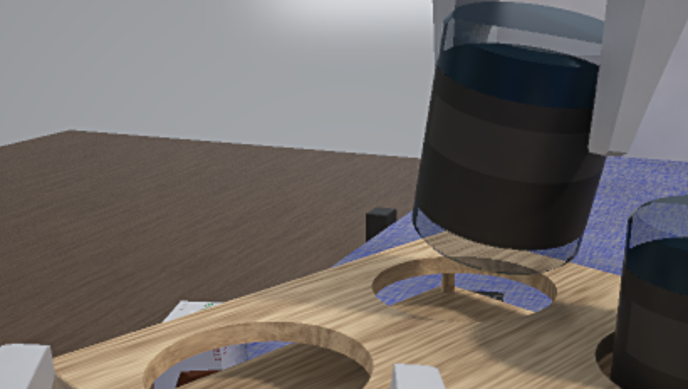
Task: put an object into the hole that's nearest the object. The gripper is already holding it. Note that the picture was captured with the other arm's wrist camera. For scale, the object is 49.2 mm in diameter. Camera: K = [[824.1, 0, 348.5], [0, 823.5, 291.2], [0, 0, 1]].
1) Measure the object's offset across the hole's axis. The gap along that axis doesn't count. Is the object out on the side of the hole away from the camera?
No
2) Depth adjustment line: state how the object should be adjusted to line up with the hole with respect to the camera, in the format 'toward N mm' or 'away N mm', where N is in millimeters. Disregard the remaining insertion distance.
away 11 mm
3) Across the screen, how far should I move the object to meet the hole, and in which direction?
9 mm to the left
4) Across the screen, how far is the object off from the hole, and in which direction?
9 mm to the right
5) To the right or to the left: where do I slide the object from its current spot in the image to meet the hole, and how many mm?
To the left, 9 mm
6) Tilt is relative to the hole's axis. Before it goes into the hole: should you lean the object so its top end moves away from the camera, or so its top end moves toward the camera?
away
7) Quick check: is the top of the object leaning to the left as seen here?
No.
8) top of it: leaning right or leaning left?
right
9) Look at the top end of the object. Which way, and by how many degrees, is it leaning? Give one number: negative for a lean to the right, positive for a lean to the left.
-8.4°
